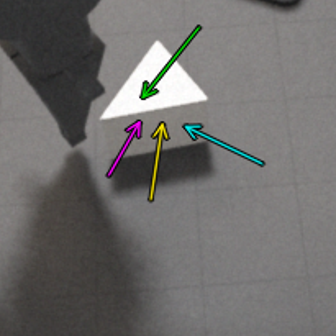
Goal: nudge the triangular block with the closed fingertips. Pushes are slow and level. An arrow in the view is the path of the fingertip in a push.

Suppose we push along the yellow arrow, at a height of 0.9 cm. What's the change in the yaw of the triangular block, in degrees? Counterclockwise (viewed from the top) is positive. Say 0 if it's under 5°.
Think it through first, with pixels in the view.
The push goes from (150, 199) to (162, 124).
In the view, it goes mostly up.
The center of mass is at (158, 107). Projected to the push's height, it's at (159, 119).
The push's line passes through the center of mass.
Pushing up, through the center of mass, slides it with almost no turn.
Answer: 0
